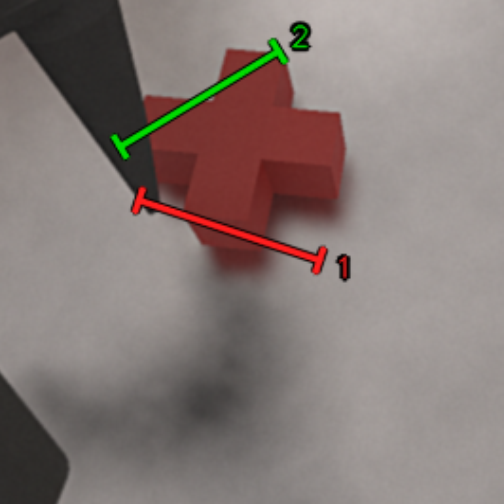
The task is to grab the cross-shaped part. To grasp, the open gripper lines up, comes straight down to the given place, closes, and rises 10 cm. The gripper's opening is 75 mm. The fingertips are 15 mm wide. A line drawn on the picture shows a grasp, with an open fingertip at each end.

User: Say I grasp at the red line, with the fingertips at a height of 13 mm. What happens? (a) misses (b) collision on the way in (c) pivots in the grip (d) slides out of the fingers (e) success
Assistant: e
